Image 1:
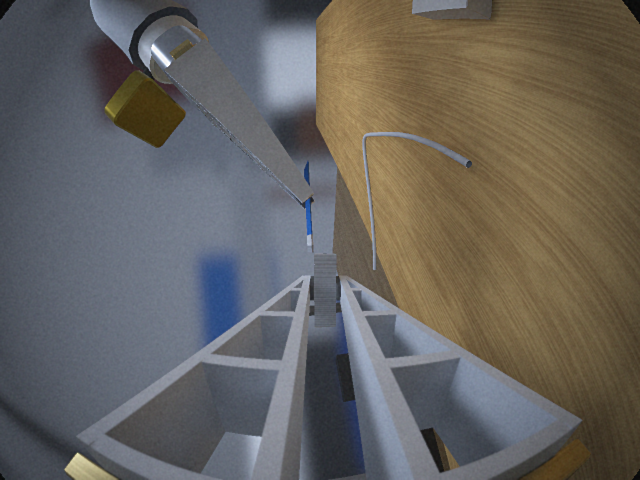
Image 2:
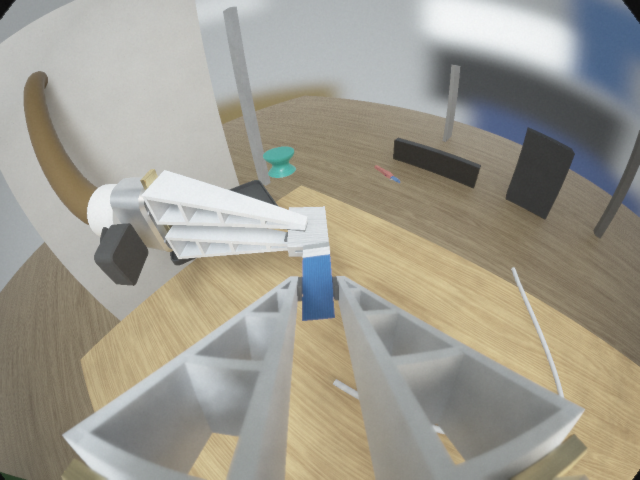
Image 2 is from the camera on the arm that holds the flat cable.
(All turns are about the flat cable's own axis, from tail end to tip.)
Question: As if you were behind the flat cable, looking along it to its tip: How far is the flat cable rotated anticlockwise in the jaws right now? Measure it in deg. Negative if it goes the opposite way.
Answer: 11
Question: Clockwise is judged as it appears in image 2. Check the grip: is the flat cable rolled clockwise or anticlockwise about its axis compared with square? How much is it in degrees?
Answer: 11° anticlockwise
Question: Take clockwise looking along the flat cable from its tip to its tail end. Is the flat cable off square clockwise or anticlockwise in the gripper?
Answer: Clockwise
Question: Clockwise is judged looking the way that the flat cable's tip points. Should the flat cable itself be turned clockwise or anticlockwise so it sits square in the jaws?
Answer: Clockwise
